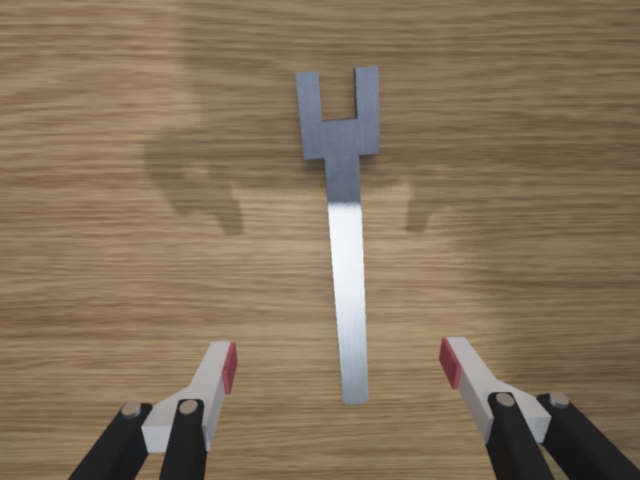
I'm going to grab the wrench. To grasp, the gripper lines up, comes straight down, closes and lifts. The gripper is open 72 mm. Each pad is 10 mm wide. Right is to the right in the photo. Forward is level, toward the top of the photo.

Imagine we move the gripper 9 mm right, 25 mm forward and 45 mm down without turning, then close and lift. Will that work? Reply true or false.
false

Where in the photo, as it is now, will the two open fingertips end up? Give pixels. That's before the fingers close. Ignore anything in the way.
(271, 236) and (435, 234)

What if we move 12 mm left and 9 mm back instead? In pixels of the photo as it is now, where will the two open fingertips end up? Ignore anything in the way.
(204, 373) and (403, 369)

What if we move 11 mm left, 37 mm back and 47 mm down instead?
(237, 348) and (379, 345)

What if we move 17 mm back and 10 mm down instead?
(244, 369) and (425, 366)

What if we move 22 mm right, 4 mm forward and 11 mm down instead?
(298, 322) and (488, 319)

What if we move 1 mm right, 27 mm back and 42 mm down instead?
(258, 338) and (406, 336)
